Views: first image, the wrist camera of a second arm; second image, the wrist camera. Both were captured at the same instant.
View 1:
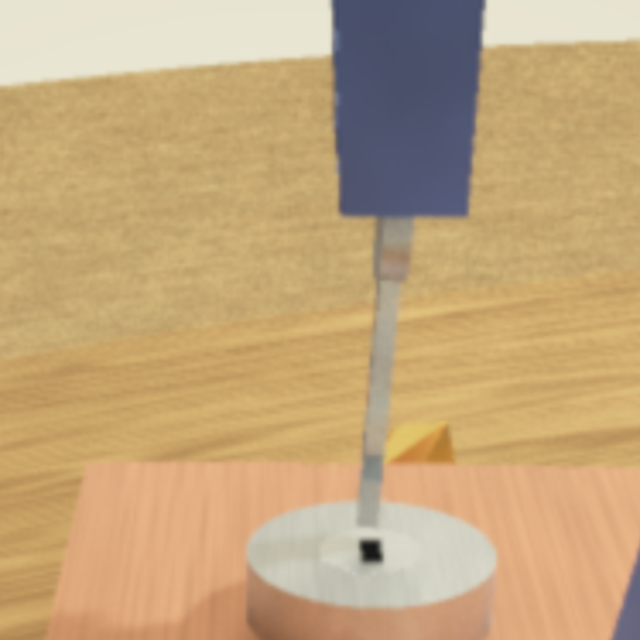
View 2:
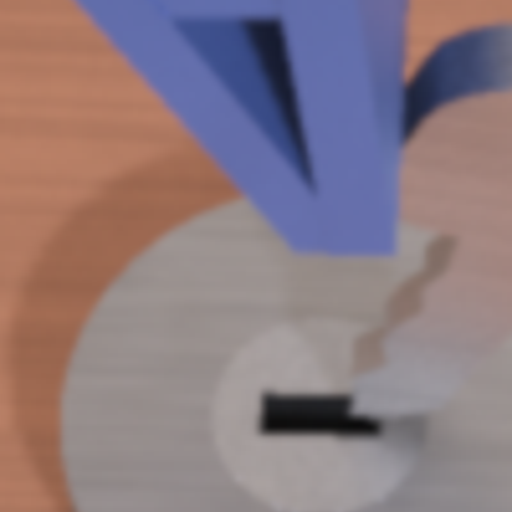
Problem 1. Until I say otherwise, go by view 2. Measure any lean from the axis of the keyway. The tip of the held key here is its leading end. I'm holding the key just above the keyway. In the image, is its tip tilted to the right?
No
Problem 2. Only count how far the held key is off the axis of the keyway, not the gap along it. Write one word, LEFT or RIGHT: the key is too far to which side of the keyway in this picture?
RIGHT
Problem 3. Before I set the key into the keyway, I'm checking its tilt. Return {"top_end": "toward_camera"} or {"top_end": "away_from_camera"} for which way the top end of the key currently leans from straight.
{"top_end": "toward_camera"}
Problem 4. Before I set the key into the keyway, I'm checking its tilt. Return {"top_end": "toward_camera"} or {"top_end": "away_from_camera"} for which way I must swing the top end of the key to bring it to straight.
{"top_end": "away_from_camera"}
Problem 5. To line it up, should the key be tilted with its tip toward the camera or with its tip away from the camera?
Tilt it 5° with its tip toward the camera.
